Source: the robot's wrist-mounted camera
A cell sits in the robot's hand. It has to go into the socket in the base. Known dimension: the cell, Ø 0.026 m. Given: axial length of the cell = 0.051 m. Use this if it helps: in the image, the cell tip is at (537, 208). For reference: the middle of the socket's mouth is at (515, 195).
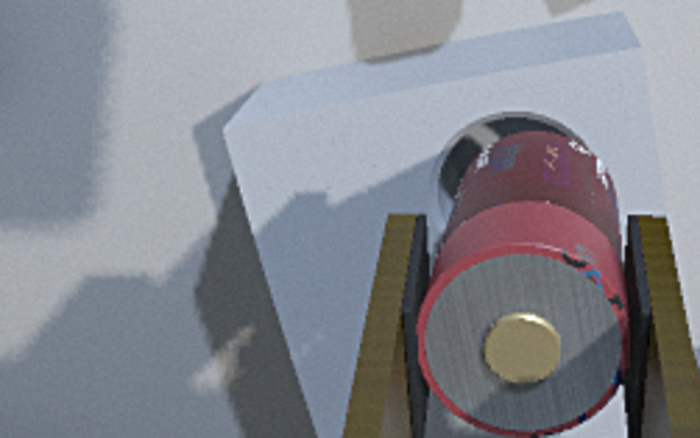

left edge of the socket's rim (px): (437, 197)
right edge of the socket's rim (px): (594, 192)
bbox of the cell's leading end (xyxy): [457, 130, 617, 282]
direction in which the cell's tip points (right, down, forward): [-0.01, -0.41, 0.91]
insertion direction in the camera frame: [-0.06, -0.43, 0.90]
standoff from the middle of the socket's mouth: 11.4 mm
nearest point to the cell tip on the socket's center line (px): (515, 219)
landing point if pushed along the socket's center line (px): (536, 184)

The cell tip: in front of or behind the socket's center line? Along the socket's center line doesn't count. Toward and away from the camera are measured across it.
in front

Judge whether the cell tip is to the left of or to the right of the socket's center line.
right

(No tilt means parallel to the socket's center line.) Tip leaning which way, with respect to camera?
Away from the camera.

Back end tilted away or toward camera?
toward
